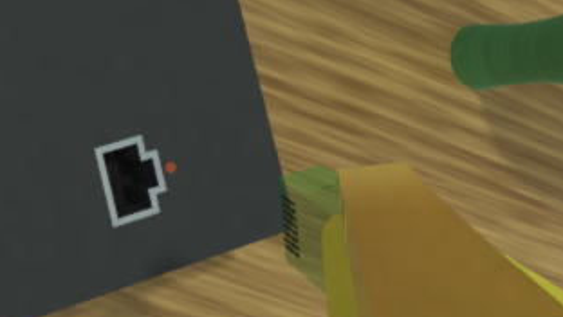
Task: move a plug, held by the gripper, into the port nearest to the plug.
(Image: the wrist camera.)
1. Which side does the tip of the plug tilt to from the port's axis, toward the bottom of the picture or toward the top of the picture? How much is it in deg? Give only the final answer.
17° up
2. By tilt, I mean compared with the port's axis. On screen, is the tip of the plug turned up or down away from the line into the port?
up
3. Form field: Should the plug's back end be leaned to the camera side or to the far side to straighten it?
The back end should be leaned 8° to the camera side.
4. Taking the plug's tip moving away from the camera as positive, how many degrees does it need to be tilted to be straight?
8°
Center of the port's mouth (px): (127, 180)
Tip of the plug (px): (303, 211)
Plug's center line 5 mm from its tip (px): (323, 226)
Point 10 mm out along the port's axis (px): (146, 183)
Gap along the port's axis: 69.3 mm
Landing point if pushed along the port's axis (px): (128, 187)
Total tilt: 19°
